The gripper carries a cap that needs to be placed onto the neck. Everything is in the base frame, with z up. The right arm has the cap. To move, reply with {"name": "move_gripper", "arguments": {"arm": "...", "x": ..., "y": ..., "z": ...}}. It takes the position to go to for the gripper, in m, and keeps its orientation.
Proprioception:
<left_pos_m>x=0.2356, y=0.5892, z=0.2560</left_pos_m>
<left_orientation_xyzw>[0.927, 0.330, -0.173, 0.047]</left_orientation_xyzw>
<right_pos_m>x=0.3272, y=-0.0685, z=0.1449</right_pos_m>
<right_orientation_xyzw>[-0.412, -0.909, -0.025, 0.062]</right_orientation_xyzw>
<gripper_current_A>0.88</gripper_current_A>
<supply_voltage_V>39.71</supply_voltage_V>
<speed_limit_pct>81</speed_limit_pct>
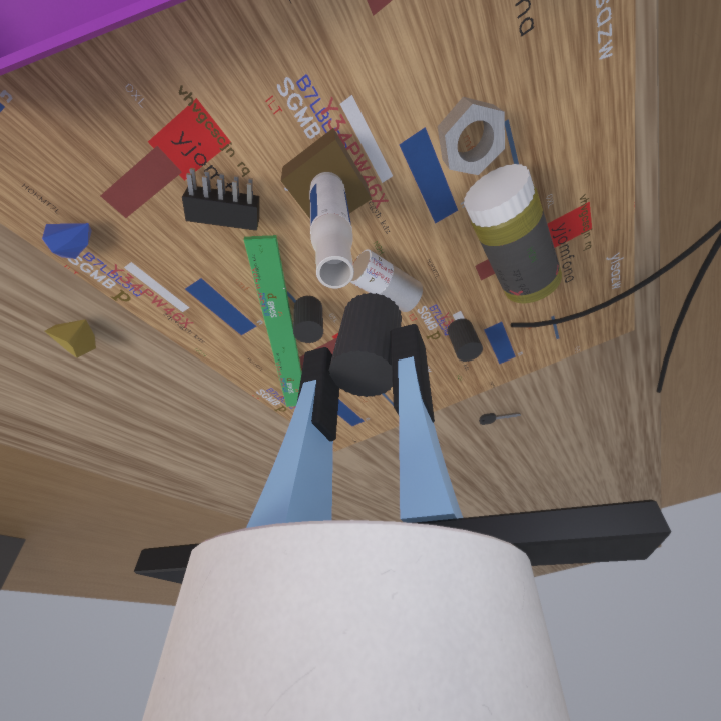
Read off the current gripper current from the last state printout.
0.88 A
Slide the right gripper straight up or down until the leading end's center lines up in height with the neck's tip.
{"name": "move_gripper", "arguments": {"arm": "right", "x": 0.3272, "y": -0.0685, "z": 0.1257}}
